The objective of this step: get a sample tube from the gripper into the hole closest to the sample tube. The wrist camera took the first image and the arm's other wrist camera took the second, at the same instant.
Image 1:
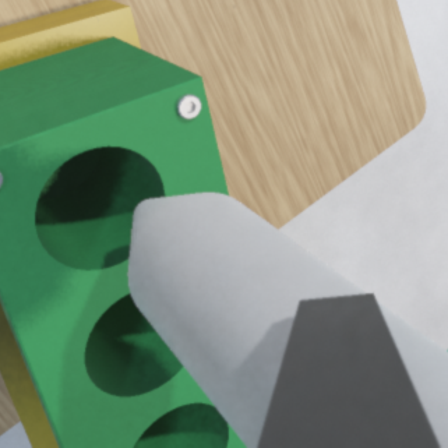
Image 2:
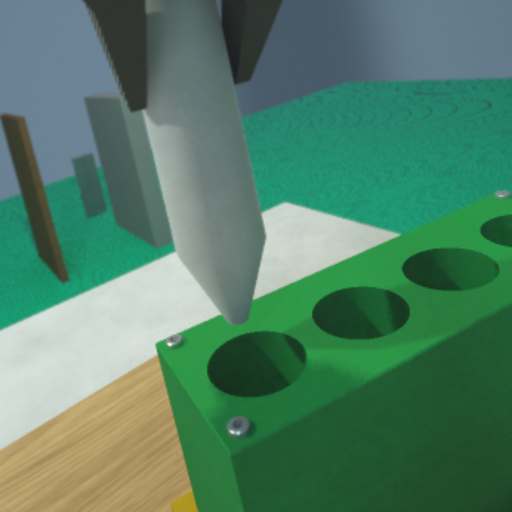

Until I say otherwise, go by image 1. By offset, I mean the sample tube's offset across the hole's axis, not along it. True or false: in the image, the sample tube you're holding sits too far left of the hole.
False

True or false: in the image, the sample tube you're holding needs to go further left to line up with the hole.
True

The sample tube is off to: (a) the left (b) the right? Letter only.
b

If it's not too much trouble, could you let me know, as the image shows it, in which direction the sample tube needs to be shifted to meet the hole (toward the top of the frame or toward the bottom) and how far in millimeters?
Toward the bottom of the frame, 1.3 mm

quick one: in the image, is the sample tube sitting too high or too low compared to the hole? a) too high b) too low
a

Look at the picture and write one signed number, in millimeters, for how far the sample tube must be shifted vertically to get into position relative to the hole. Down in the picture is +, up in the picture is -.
+1.3 mm
